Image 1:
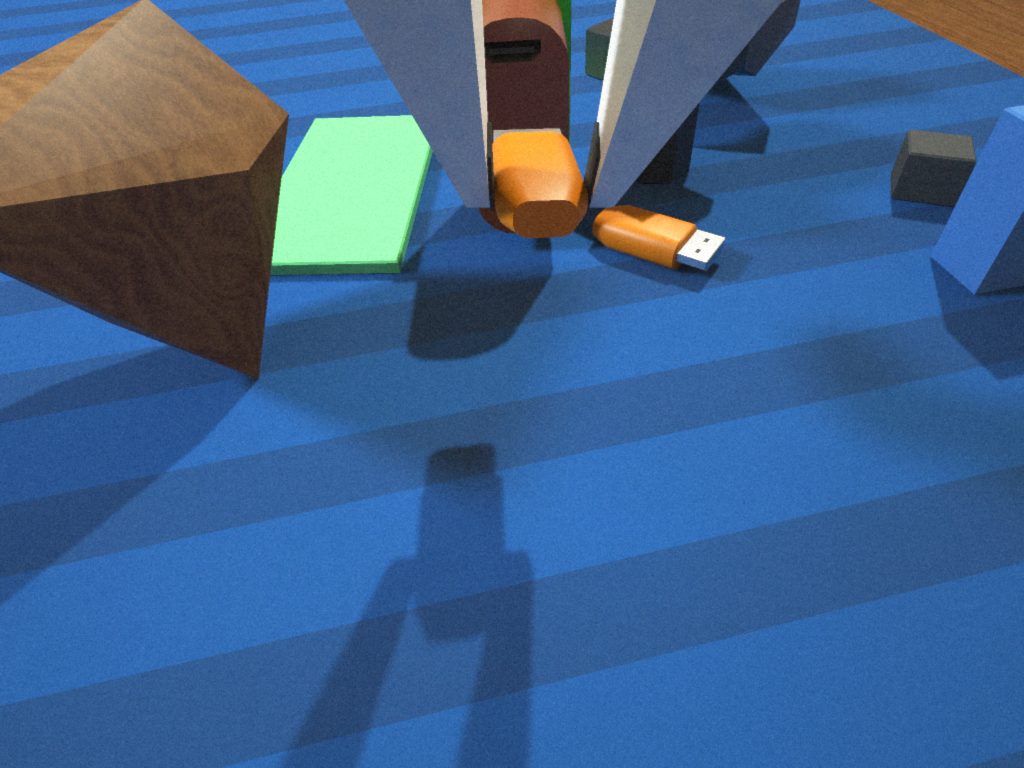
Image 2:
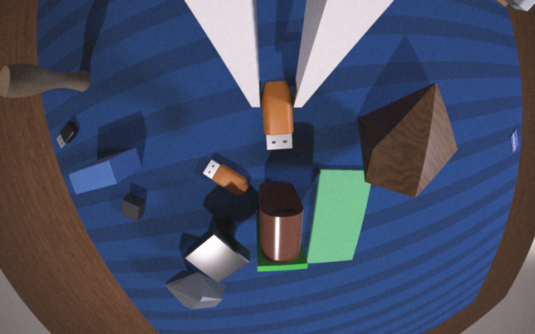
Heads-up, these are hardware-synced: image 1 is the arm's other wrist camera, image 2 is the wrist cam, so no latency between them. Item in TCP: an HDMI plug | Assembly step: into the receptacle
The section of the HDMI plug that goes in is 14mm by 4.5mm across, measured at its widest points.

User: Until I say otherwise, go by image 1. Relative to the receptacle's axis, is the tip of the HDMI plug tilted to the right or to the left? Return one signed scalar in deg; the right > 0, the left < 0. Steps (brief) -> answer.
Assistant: Tip at [526, 139]
30 mm back along its center line: [541, 200]
If it were straight, that would be at [529, 216]
The difference has a component of 11.8 px to the right
At about 5.58 px/mm, that's 11.8 / 5.58 = 2.1 mm
Its tail end leans asin(2.1 / 30) = 4° that way, so its tip points to the left
Answer: -4

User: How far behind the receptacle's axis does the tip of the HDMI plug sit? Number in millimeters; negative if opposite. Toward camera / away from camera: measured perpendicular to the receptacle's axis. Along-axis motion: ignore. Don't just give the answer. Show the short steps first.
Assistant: Image 1: tip at [526, 139], receptacle at [511, 51]
Image 2: tip at [279, 148], receptacle at [284, 210]
Let g be the gap along the axis, d the offset away from image 1's camera, and s the offset to the right in image 1
s ≈ 2.8 mm
In image 1 it looks 16.7 mm out along the axis: 0.33 g + 0.94 d - 0.02 s = 16.7
In image 2 it looks 35.3 mm out along the axis: 0.88 g + 0.46 d - 0.05 s = 35.3
Solving: g = 37.9 mm, d = 4.5 mm
Answer: 4.5

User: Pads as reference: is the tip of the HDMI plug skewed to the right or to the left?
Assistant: left

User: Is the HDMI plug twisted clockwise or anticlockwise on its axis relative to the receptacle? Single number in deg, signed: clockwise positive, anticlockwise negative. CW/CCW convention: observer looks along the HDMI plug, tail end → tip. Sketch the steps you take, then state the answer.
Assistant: Across its tip, its midline runs from [493, 140] to [558, 138]
Matched to the receptacle, that would run from [493, 142] to [558, 136]
So it's rolled about 3° clockwise
Answer: 3

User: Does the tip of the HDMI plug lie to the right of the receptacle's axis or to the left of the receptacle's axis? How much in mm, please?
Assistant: 2.8 mm right

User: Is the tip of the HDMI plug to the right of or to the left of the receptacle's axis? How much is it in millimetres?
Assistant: 2.8 mm right

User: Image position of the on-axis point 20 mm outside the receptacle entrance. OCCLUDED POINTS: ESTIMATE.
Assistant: [511, 84]

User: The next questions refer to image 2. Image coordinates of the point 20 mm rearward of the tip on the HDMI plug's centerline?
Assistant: [277, 113]

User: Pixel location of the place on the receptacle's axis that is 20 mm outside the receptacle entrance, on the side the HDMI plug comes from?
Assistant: [284, 179]

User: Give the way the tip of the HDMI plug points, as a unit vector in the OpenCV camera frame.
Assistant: [0.07, 0.92, 0.38]

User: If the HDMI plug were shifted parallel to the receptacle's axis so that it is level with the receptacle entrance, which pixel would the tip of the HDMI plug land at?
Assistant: [278, 207]

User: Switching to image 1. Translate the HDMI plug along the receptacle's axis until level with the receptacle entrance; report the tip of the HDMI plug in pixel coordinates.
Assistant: [523, 70]

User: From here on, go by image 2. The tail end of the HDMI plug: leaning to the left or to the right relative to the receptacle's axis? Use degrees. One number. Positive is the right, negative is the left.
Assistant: -3

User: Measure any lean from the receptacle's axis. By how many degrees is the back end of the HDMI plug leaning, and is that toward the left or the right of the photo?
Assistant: 3°, toward the left.

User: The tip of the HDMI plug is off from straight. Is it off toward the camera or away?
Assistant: away

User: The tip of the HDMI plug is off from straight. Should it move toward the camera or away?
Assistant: toward
